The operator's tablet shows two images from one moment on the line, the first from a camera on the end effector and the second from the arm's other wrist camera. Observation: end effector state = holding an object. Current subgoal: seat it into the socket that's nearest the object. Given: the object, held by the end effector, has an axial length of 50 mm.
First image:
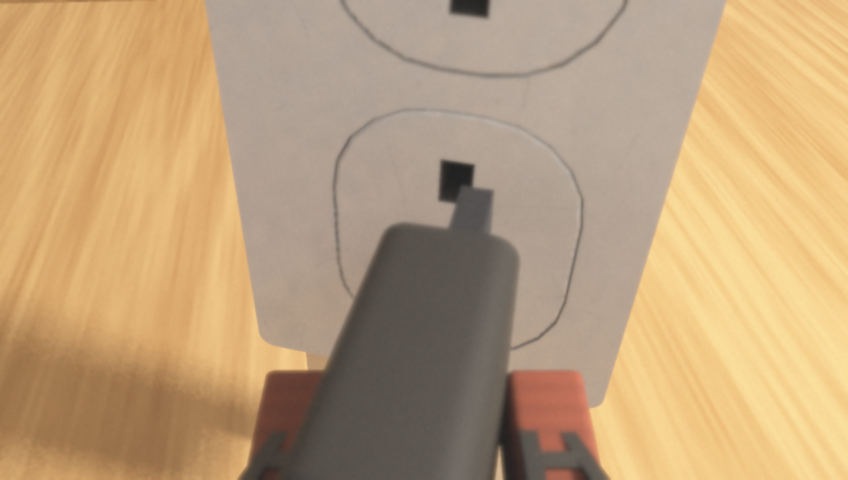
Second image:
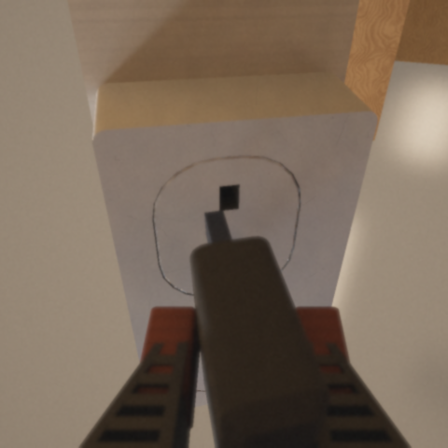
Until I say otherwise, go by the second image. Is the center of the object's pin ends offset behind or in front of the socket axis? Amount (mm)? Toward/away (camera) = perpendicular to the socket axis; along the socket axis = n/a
Behind, 1 mm
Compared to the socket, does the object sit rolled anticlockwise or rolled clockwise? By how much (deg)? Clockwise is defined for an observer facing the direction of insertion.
Anticlockwise, 1.9°
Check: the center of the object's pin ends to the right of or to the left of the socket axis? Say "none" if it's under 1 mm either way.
Left
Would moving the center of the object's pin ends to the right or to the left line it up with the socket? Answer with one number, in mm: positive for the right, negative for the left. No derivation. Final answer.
4
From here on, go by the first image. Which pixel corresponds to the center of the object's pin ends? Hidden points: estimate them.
(473, 271)
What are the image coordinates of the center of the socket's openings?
(451, 246)
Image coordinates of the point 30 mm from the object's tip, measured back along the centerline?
(424, 460)
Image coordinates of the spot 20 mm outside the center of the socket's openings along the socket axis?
(419, 348)
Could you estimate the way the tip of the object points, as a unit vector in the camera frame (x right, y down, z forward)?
[0.22, -0.62, 0.75]
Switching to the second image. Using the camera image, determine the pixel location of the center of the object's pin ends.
(216, 258)
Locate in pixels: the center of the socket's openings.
(228, 235)
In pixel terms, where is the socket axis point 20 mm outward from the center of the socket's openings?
(247, 296)
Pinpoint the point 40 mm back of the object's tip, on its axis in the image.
(258, 425)
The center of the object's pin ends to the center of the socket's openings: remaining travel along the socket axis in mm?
6 mm
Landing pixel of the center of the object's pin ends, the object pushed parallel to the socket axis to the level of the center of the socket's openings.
(211, 241)
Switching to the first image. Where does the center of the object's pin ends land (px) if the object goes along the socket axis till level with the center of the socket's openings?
(480, 243)
